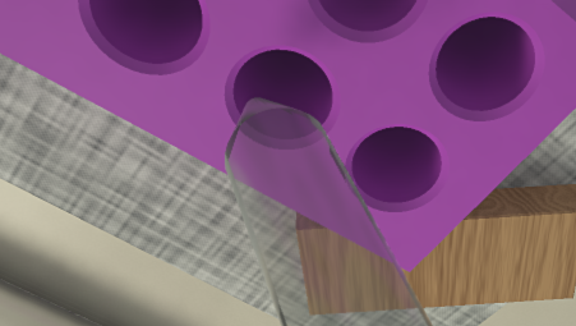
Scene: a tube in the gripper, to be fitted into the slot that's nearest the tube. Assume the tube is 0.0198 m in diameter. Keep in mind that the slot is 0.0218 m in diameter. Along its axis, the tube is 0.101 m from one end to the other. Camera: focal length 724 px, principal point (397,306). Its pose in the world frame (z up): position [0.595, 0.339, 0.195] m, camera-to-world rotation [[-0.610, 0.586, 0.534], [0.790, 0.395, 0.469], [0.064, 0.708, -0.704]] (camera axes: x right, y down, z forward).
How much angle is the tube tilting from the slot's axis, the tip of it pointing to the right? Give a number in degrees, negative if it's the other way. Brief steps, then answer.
Tip at (257,108)
50 mm back along its center line: (328,267)
If it were straight, that would be at (233,277)
The difference has a component of 93.0 px to the right
At about 6.56 px/mm, that's 93.0 / 6.56 = 14.2 mm
Its tail end leans asin(14.2 / 50) = 16° that way, so its tip points to the left
Final answer: -16
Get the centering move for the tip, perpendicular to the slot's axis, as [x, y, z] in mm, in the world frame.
[1.7, 6.5, 0.0]
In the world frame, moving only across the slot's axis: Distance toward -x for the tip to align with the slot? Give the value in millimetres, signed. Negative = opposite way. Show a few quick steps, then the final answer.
Move to the right ≈ 5.1 mm, along [-0.42, 0.91, 0.00]
Move away from the viewer ≈ 4.3 mm, along [0.91, 0.42, 0.00]
x: 5.1 × -0.42 + 4.3 × 0.91 = 1.8 mm
Final answer: -1.8
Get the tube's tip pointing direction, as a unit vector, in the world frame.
[0.17, -0.24, -0.96]
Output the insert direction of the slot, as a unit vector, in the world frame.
[0.00, 0.00, -1.00]
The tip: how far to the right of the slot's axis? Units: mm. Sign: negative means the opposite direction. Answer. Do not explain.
-5.1
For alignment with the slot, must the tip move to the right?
Yes
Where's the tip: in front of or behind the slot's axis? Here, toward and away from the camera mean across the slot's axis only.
In front
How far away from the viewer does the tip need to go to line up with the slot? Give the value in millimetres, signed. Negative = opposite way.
4.3
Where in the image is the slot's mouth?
(283,100)
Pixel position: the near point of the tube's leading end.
(257,97)
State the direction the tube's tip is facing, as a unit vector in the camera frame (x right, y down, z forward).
[-0.35, -0.67, 0.65]
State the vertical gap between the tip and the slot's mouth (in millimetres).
12.6 mm
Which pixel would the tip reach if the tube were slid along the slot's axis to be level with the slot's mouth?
(261,78)
